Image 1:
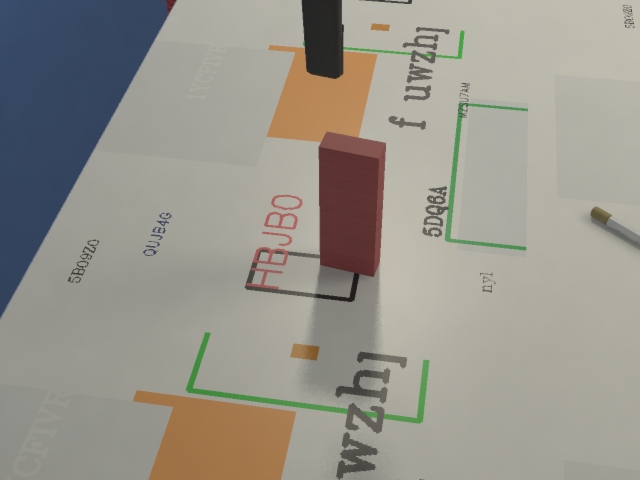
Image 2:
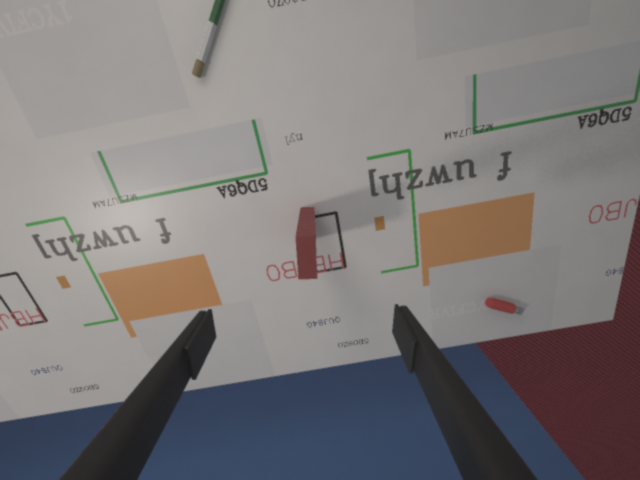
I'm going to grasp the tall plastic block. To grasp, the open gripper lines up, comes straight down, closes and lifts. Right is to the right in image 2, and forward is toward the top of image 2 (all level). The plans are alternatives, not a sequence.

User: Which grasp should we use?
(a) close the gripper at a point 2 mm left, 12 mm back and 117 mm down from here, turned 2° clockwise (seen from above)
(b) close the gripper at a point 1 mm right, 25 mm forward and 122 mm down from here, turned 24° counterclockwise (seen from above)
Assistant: (a)

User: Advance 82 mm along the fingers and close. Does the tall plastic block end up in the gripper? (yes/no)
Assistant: yes

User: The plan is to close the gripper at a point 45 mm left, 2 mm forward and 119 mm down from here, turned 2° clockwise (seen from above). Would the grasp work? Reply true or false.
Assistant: false

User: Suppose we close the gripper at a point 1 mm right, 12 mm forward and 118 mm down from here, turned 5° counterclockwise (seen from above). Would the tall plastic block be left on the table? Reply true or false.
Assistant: false

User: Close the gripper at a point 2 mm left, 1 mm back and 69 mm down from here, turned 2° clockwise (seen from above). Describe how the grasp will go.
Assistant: The fingers miss it, and close on air.

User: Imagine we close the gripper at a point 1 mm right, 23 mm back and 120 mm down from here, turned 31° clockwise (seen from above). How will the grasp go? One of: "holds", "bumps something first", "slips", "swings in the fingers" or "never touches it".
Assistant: slips

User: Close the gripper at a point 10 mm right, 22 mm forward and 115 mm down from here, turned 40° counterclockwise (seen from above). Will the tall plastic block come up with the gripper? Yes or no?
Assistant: No

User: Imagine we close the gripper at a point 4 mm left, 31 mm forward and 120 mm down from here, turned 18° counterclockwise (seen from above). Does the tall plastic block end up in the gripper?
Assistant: No.

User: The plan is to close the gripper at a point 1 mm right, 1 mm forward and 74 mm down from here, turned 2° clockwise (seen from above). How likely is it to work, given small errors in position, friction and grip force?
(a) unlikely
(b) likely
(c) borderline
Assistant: c
